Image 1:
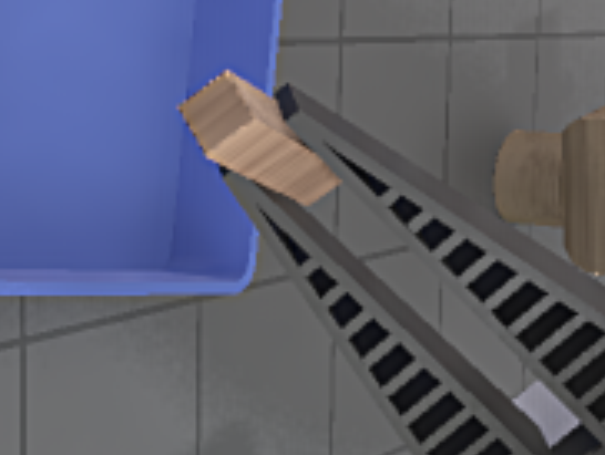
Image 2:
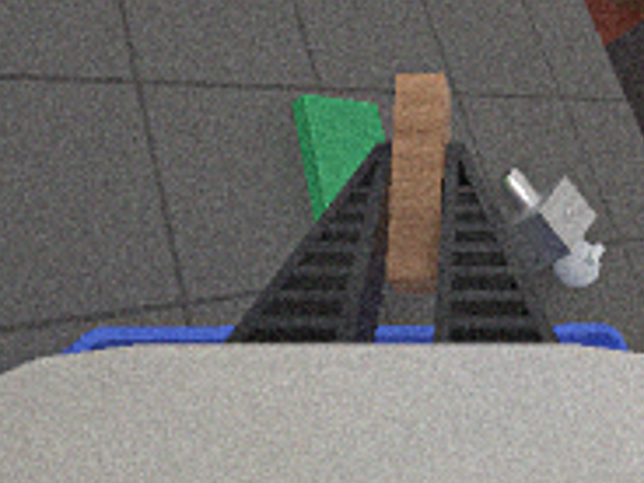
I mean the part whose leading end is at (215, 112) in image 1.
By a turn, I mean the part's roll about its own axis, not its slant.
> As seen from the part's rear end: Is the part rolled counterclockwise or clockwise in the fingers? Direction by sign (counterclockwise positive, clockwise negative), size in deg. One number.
6
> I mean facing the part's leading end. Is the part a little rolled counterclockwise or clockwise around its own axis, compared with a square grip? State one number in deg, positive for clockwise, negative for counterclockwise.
6
